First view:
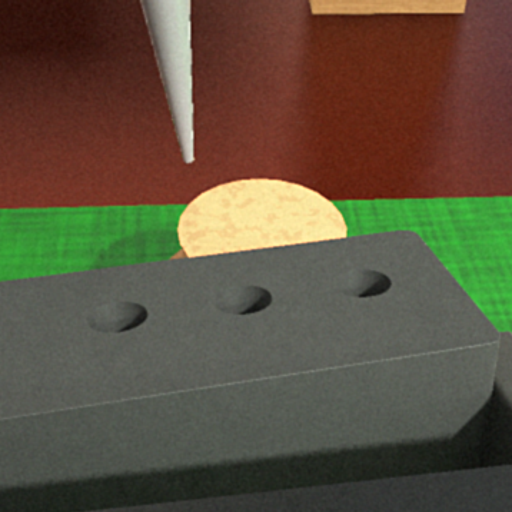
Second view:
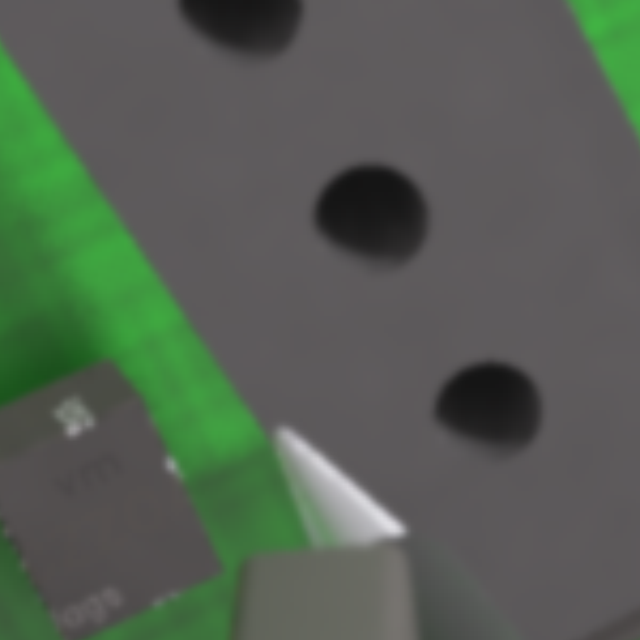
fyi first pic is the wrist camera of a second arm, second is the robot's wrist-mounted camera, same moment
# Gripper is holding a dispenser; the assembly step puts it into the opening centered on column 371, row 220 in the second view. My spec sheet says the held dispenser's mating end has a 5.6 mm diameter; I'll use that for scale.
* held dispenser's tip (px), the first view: [188, 160]
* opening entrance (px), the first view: [242, 299]
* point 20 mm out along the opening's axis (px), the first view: [230, 127]
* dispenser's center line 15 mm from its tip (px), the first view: [169, 27]
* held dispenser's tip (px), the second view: [282, 438]
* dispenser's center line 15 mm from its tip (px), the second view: [355, 542]
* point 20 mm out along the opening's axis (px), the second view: [409, 345]
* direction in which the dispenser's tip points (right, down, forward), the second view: [-0.39, -0.46, 0.79]
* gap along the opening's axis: 14 mm
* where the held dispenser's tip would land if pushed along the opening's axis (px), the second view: [266, 348]
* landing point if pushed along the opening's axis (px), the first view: [199, 266]
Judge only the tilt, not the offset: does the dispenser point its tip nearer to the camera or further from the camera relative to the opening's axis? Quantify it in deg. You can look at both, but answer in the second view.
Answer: 0 degrees
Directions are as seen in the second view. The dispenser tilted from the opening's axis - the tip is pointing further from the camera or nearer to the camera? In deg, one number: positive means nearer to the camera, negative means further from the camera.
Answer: 0
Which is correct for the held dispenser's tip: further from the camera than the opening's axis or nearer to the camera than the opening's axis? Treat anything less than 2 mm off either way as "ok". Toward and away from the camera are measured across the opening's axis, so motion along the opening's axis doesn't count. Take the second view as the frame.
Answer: further
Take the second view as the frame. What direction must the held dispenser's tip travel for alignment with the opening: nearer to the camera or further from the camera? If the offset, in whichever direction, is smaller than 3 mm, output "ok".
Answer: nearer
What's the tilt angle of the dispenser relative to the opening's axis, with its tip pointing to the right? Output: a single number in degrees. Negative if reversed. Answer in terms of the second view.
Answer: -11
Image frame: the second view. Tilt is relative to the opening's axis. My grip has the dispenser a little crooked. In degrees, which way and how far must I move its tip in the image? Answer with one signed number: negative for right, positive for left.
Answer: -11°
